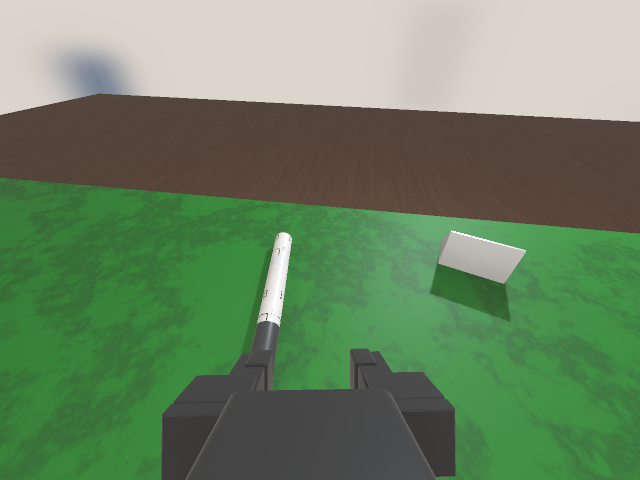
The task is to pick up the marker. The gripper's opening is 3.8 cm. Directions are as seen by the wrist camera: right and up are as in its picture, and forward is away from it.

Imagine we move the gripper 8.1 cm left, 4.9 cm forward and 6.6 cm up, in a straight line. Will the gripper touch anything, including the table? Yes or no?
No
